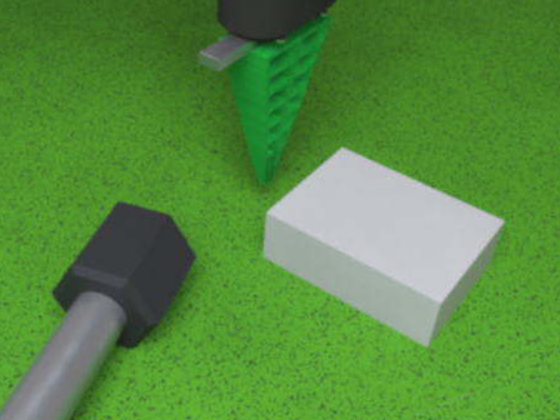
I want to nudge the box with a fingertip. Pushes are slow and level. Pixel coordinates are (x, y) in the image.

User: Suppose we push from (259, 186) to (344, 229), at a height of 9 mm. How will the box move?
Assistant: It slides along with almost no turn.
